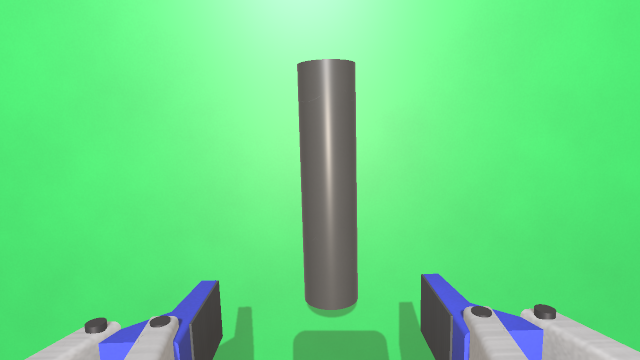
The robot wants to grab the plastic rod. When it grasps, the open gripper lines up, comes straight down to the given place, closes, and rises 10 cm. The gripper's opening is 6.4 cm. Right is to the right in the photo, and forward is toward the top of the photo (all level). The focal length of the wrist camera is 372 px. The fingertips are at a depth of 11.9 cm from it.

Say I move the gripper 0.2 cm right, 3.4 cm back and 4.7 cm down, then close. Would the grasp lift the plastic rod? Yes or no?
No

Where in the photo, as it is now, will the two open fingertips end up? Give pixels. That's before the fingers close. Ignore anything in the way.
[254, 329] and [393, 324]

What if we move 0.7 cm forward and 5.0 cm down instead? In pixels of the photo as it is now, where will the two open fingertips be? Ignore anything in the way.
[248, 239] and [390, 235]

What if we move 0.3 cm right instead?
[230, 308] and [429, 302]

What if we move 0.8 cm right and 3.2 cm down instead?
[262, 269] and [419, 264]

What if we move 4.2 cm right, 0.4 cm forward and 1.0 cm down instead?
[348, 283] and [532, 278]
